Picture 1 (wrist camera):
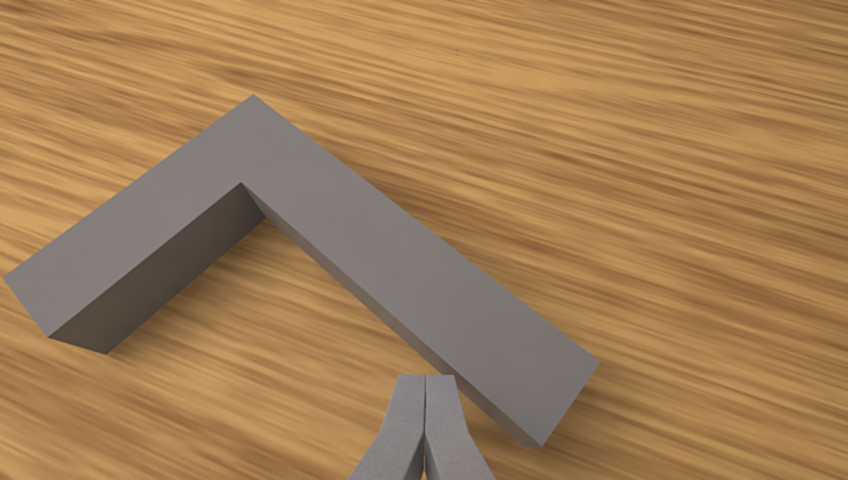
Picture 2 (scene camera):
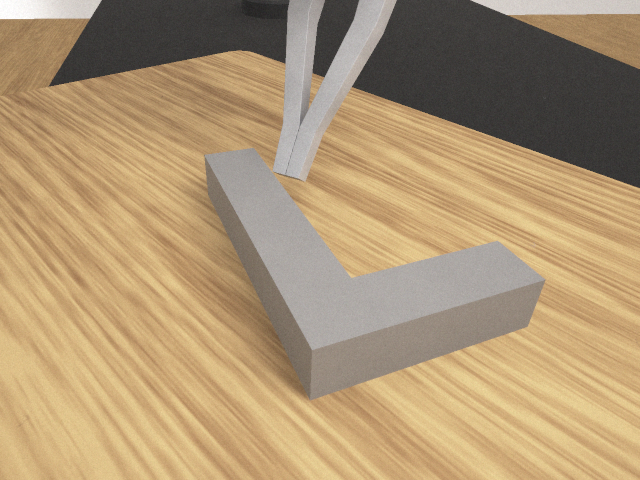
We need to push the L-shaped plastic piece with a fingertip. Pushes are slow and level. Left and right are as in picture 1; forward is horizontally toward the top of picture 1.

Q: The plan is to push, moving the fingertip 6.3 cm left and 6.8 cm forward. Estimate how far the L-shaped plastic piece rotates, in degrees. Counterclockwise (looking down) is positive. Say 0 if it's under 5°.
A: 0

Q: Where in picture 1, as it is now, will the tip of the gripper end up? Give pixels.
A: (240, 181)
